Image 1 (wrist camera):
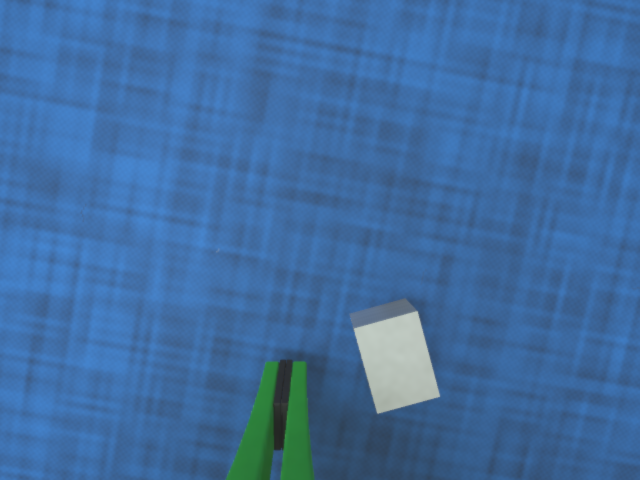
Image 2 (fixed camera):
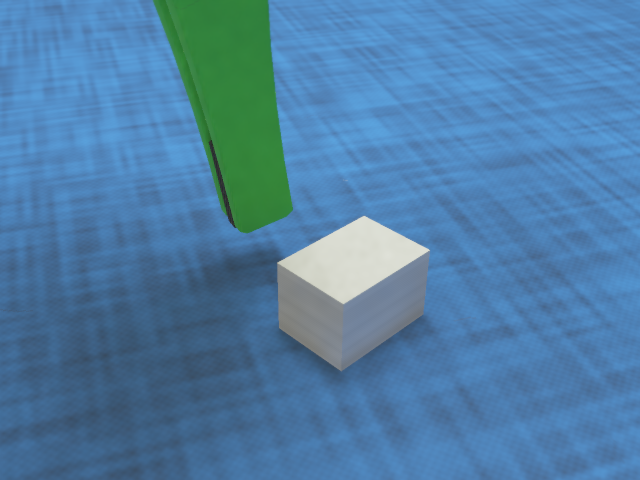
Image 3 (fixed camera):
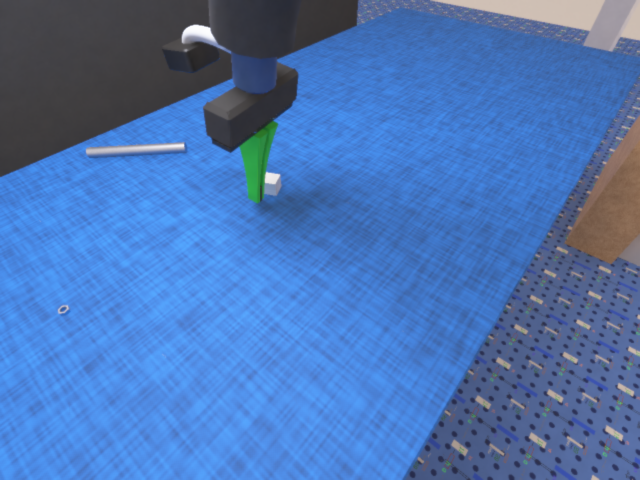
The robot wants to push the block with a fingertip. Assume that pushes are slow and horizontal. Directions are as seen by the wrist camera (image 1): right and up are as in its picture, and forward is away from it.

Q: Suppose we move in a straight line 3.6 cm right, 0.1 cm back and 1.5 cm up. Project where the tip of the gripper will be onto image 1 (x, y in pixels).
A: [386, 338]

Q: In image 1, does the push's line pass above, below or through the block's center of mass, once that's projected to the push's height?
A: Above it

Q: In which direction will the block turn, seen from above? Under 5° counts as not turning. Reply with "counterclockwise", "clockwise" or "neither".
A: clockwise

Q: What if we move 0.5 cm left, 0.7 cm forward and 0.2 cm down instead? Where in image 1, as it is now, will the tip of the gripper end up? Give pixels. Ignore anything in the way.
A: [274, 379]

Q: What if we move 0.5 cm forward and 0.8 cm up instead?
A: [287, 354]

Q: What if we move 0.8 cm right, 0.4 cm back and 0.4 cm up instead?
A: [307, 371]
